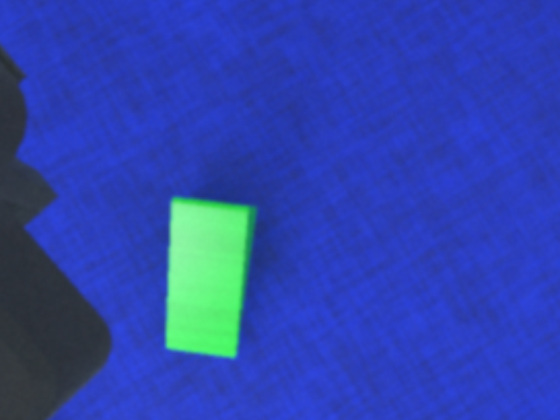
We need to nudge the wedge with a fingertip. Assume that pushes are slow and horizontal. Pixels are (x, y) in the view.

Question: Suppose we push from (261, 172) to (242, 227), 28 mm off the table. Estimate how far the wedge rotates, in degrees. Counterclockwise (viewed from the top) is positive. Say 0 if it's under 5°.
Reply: -14
